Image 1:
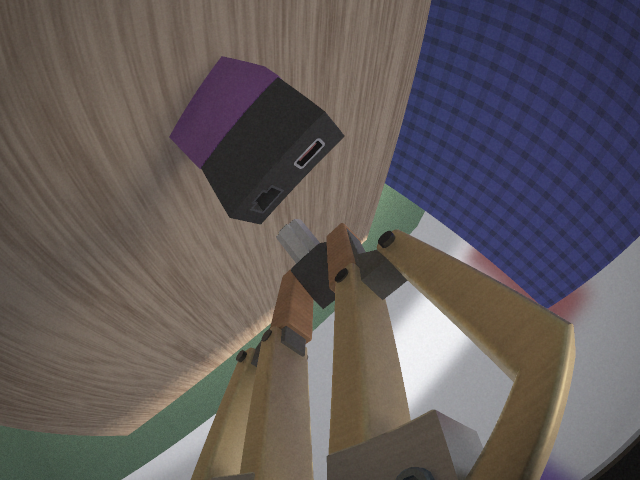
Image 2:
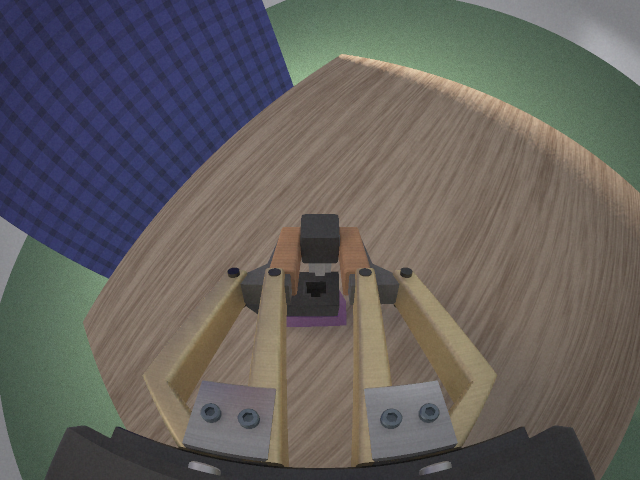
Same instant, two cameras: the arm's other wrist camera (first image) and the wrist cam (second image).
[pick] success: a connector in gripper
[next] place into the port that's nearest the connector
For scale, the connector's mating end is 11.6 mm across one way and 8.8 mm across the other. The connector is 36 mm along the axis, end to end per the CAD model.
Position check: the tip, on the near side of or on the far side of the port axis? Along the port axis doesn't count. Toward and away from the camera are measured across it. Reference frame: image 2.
Far side

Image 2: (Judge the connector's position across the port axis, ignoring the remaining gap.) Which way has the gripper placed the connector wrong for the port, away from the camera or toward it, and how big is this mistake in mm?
Away from the camera, 7.6 mm.

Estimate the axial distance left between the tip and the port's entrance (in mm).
12.3

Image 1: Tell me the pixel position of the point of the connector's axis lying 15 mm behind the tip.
[309, 255]

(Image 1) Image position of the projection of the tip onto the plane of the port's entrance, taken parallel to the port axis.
[273, 208]

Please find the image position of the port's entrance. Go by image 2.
[315, 287]

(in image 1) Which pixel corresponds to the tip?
[288, 227]

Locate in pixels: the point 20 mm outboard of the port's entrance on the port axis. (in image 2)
[313, 276]

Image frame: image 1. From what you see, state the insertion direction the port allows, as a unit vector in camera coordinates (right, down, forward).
[-0.59, -0.73, 0.34]

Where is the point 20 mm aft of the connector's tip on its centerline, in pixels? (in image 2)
[320, 246]

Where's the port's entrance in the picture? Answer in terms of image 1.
[267, 199]

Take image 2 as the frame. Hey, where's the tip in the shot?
[320, 267]

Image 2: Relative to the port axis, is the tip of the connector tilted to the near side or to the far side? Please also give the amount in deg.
9.1° to the near side

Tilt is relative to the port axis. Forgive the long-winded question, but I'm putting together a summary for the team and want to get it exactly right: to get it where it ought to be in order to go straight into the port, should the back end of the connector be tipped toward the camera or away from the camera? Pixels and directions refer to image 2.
Toward

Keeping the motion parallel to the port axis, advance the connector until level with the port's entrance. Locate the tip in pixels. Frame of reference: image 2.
[320, 274]

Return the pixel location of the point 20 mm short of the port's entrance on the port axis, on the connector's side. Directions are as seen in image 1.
[293, 234]
